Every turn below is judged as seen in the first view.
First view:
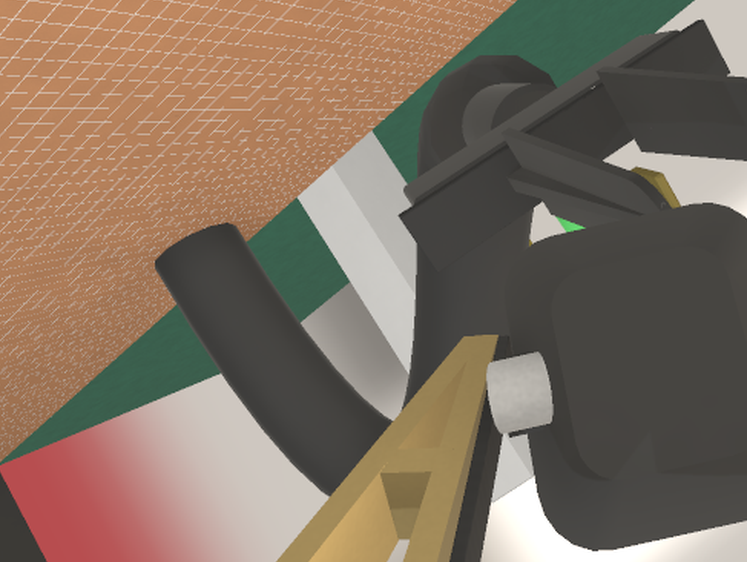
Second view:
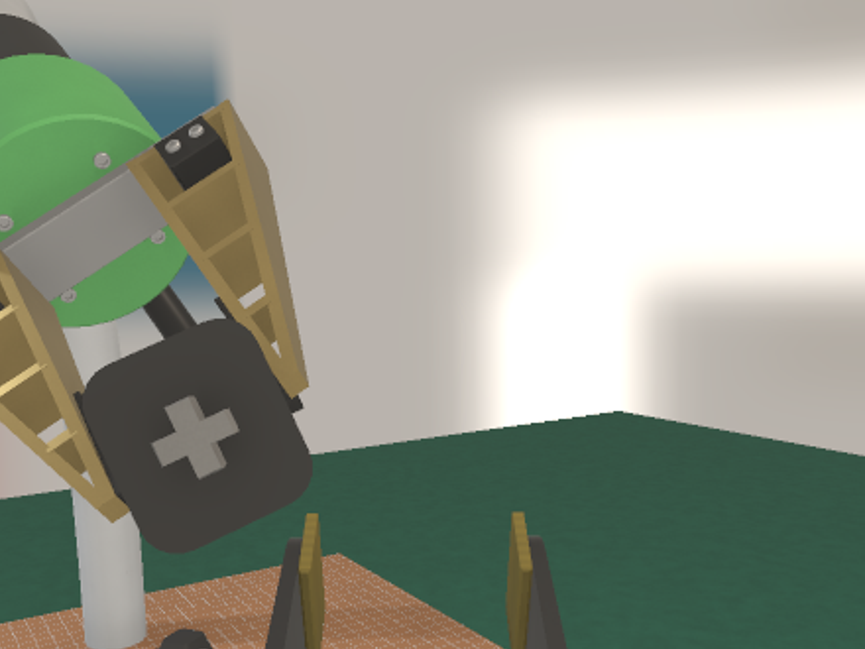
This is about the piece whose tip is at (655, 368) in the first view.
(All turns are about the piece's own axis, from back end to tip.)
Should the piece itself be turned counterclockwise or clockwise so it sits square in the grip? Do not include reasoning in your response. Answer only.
Clockwise
